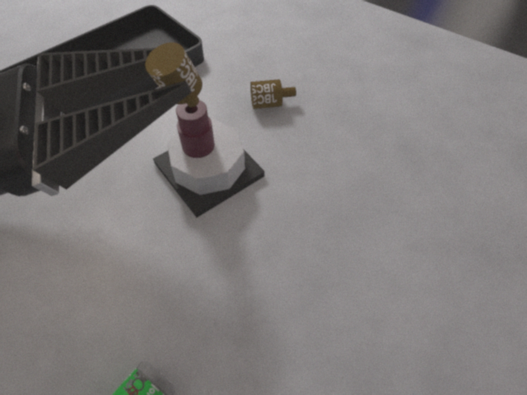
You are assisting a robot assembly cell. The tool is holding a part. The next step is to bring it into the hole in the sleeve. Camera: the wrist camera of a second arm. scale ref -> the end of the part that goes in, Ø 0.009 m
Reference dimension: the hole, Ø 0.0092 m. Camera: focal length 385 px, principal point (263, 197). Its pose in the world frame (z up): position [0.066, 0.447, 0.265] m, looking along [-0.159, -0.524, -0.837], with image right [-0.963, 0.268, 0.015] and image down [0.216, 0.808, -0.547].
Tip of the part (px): (193, 101)
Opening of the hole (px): (191, 109)
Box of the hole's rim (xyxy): [184, 104, 197, 113]
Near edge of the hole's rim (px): (192, 113)
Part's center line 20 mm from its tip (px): (180, 82)
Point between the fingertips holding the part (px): (185, 69)
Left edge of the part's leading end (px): (187, 104)
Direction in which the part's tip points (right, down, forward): [0.24, 0.38, 0.89]
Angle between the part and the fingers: 90.0°
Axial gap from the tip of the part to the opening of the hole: 9 mm
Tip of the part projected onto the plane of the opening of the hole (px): (195, 111)
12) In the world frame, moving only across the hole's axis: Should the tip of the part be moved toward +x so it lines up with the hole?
Yes
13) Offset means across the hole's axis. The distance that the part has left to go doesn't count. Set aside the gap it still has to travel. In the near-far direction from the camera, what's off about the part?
It's too near the camera.
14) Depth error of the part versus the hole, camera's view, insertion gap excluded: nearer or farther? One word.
nearer
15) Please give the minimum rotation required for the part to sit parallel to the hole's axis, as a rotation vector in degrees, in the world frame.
[5, -17, 0]
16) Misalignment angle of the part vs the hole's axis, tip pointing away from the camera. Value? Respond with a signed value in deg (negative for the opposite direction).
6.3
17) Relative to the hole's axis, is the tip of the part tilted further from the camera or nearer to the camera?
Further
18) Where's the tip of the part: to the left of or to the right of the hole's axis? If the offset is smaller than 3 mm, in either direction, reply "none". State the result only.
none
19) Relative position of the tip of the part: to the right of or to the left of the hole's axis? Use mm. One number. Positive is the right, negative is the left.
2
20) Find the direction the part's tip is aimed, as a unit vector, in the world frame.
[-0.29, -0.09, -0.95]
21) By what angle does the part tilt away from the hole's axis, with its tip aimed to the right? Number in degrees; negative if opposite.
16.7
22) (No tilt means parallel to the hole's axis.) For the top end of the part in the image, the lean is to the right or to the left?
left
